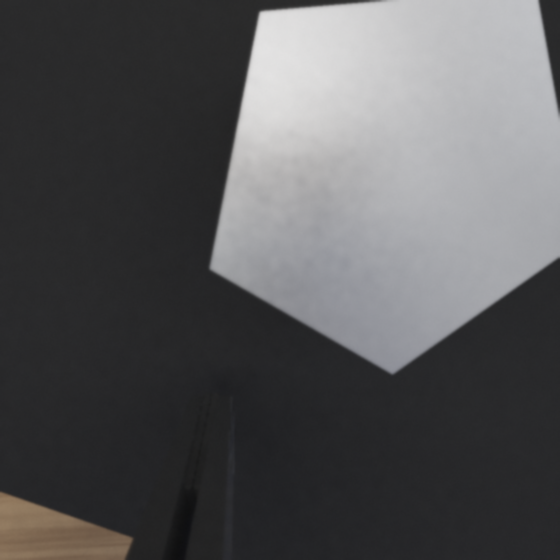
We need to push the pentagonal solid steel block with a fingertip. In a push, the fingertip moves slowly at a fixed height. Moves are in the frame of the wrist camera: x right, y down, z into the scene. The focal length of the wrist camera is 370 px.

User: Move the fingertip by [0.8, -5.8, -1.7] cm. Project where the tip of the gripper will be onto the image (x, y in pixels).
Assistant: [235, 195]

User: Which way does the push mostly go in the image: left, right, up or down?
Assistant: up

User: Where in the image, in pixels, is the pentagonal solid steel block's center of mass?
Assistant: [372, 189]

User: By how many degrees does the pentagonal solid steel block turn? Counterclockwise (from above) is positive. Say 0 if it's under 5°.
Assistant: -24
